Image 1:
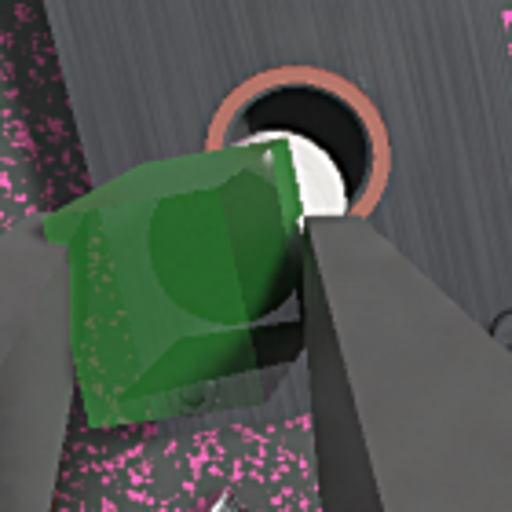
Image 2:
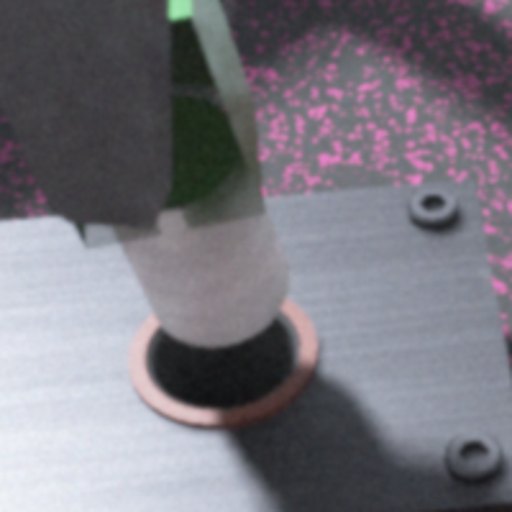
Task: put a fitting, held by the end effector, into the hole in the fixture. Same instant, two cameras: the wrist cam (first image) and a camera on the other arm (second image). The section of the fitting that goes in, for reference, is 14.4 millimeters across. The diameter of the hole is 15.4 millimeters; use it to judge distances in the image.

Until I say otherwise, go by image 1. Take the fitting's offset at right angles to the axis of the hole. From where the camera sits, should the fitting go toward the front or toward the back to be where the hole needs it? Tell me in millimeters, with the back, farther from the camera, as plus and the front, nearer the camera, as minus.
-1.8 mm

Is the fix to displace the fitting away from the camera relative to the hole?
No

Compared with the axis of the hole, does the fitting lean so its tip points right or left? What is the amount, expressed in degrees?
9° right

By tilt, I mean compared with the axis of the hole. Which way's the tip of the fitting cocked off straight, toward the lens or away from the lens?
Away

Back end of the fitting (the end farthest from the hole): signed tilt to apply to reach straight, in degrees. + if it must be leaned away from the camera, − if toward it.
4°
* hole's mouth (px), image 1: (297, 157)
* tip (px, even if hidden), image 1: (277, 200)
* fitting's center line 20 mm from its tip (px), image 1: (228, 243)
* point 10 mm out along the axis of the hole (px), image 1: (289, 184)
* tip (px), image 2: (222, 291)
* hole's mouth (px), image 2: (223, 351)
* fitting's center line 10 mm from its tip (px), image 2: (196, 230)
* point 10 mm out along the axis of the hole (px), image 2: (211, 287)
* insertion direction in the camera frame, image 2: [-0.02, 0.66, 0.76]
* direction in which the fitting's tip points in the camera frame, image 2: [0.10, 0.56, 0.82]
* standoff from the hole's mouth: 10.7 mm
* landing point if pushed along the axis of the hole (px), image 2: (235, 360)
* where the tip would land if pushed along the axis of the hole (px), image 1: (286, 170)

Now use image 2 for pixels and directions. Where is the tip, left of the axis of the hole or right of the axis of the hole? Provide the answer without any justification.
right

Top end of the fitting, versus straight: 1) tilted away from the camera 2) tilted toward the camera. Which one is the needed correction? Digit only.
1
